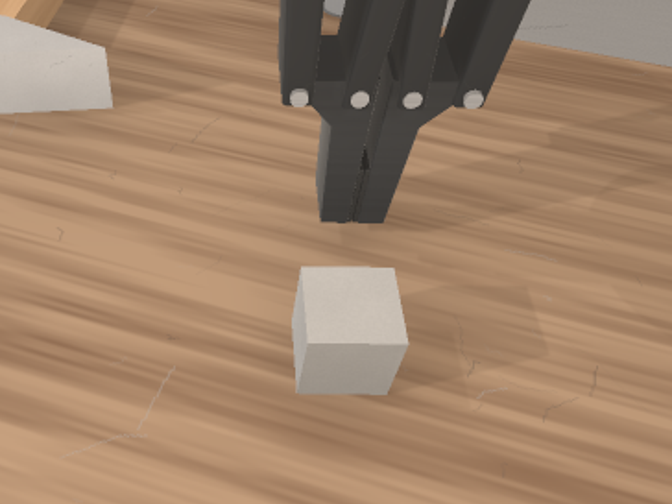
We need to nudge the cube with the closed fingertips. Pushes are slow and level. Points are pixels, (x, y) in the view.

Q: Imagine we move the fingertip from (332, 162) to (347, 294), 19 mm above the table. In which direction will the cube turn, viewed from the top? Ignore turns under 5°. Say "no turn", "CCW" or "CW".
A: no turn

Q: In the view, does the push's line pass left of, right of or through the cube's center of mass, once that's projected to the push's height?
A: Through it

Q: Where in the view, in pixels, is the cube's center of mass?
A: (344, 331)

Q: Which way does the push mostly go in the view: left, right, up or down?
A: down
